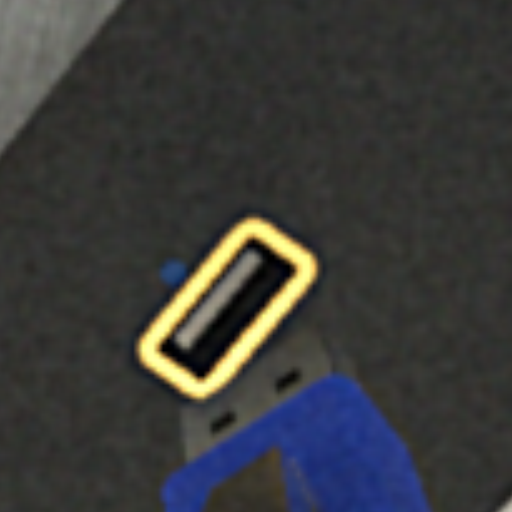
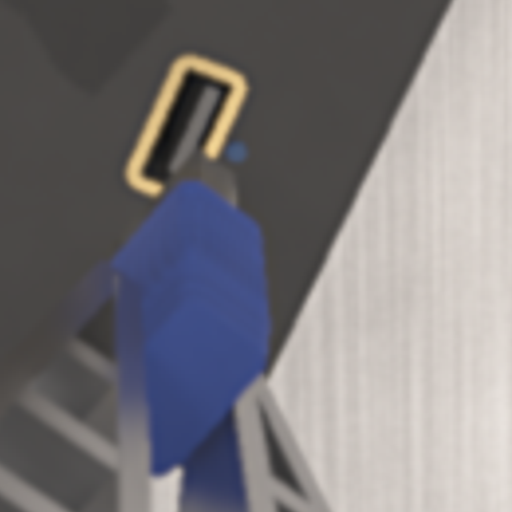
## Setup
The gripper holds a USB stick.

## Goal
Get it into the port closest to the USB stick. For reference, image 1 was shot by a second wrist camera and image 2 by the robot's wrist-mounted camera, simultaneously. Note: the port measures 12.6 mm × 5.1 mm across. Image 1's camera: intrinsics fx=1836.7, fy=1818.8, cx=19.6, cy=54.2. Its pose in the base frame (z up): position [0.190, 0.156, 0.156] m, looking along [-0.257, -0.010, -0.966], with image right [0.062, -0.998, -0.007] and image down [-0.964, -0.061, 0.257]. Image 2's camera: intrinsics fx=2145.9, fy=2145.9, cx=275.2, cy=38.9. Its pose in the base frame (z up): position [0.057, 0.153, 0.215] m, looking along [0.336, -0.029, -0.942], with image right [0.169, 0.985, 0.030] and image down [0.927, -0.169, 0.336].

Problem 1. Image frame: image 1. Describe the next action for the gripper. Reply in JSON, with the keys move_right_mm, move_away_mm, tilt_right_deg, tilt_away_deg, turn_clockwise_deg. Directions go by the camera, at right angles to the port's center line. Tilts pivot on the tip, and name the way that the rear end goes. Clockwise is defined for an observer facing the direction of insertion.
{"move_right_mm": -1.3, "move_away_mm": 0.4, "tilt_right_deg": 1, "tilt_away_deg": -1, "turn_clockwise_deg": -16}
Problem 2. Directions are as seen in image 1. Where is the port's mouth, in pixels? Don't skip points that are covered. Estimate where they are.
(226, 309)
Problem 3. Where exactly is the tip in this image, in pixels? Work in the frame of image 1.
(266, 387)
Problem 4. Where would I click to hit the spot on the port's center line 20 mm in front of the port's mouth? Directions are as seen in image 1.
(256, 422)
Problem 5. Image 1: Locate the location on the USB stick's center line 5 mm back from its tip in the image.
(273, 421)
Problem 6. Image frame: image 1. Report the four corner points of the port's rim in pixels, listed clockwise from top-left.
(251, 231), (302, 268), (202, 385), (151, 350)
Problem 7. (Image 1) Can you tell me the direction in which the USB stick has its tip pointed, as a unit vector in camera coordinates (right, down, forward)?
[0.03, -0.28, 0.96]
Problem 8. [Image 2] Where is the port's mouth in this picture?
(186, 131)
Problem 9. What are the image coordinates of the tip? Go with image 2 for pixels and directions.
(174, 207)
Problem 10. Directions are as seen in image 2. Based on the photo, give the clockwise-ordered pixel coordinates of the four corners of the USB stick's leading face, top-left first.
(197, 145), (235, 174), (152, 269), (114, 241)
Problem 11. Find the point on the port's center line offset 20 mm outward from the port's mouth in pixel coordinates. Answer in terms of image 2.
(183, 215)
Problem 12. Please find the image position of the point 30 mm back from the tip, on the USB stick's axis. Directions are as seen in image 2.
(175, 357)
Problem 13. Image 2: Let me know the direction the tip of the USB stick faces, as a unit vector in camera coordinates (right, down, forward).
[-0.05, -0.31, 0.95]
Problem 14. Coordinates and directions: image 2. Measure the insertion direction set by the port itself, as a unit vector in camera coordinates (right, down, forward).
[-0.03, -0.34, 0.94]
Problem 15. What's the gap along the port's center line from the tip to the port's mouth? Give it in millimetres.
16.0 mm
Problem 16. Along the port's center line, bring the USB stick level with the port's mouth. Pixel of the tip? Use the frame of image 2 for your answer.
(177, 140)
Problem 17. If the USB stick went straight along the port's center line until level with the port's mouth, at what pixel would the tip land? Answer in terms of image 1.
(241, 300)
